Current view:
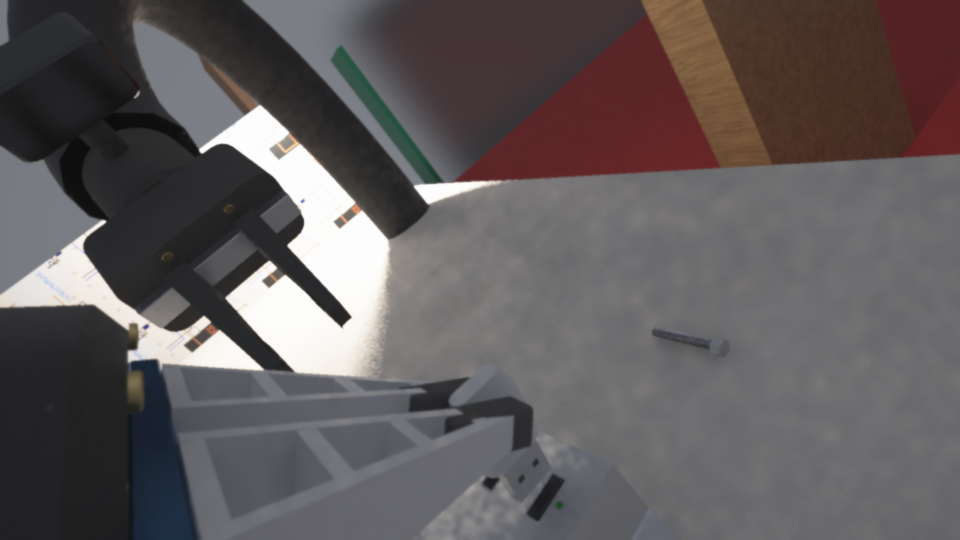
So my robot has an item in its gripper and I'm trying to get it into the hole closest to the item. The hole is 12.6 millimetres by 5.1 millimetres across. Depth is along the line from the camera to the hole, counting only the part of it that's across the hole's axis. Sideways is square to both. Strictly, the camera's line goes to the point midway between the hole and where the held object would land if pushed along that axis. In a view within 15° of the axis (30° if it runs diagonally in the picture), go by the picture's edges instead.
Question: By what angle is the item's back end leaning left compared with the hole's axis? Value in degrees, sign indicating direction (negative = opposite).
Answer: -9

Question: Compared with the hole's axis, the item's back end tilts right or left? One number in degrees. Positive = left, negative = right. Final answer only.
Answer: -9

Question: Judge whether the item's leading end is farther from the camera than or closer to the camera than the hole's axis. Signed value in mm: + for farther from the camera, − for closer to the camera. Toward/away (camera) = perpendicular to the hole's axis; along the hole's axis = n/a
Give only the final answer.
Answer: 0

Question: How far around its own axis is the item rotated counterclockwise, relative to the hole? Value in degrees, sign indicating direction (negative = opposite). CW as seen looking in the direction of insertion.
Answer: -1
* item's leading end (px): (531, 481)
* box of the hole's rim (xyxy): [525, 473, 565, 522]
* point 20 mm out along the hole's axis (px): (503, 451)
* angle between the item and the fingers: 55°
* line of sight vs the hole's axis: 45°
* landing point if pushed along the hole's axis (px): (545, 497)
